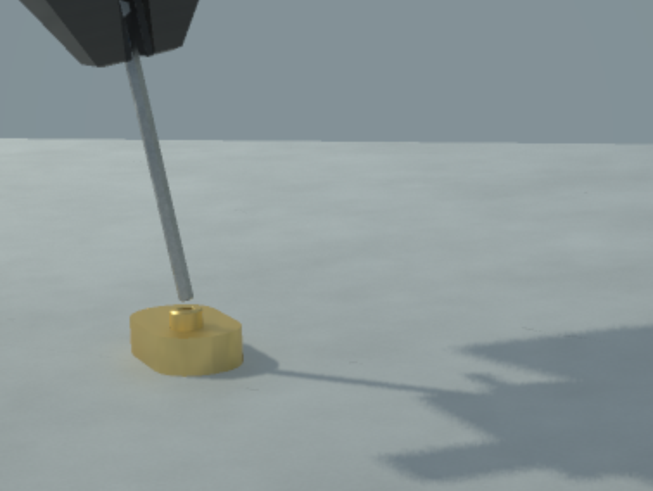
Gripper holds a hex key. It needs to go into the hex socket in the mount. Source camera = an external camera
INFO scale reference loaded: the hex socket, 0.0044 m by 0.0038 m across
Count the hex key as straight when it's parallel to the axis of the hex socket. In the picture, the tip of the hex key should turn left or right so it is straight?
left
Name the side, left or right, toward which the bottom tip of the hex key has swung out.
right
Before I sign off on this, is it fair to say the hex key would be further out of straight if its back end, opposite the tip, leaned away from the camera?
No
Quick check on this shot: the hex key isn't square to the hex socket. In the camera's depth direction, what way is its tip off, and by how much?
Away from the camera, 3°
